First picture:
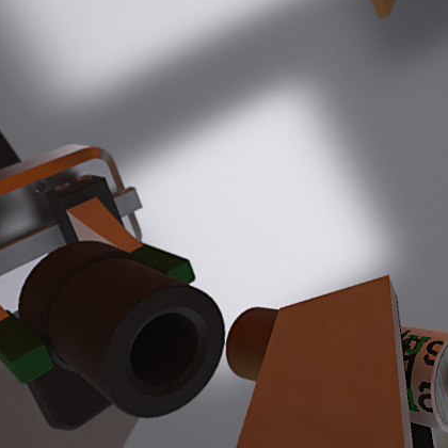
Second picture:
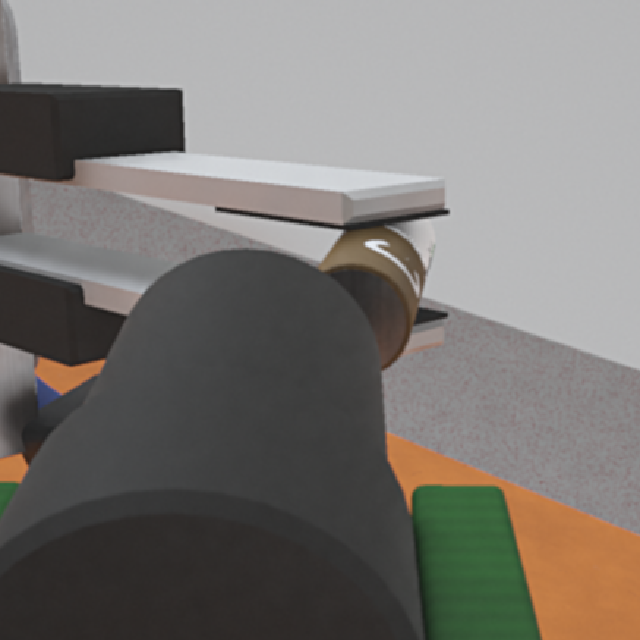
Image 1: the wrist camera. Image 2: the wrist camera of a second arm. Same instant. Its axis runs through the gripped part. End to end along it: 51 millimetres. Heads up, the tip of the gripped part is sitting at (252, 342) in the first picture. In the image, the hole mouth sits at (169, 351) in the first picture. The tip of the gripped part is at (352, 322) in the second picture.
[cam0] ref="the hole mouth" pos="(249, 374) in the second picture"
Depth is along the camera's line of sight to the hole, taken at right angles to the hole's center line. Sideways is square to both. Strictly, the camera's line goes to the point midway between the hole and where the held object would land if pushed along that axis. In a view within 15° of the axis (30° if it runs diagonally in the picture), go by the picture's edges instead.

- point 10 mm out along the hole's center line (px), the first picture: (191, 365)
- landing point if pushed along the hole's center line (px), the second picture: (352, 376)
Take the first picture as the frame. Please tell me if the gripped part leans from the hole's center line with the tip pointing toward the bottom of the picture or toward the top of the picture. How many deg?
9.0° down
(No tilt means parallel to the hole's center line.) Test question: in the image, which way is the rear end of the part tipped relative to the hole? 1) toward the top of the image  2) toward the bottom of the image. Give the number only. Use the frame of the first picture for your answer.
1
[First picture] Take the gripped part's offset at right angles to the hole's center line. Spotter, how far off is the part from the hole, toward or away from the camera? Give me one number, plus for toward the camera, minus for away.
-5.7 mm
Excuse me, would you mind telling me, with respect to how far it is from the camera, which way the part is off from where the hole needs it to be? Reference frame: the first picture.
Too far from the camera
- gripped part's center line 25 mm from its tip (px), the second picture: (374, 275)
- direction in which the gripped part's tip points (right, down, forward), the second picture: [-0.11, 0.30, -0.95]
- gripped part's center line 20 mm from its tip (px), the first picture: (320, 355)
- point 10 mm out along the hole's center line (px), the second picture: (256, 340)
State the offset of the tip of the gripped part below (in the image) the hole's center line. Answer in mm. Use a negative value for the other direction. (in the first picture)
-9.4
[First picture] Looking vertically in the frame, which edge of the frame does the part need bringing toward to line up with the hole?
The bottom edge
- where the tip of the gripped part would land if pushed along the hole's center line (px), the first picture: (211, 321)
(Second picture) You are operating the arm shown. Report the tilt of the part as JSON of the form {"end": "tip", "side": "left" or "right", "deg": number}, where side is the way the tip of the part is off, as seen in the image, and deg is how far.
{"end": "tip", "side": "left", "deg": 7.9}
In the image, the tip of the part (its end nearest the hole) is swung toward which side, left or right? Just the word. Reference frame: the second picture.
left
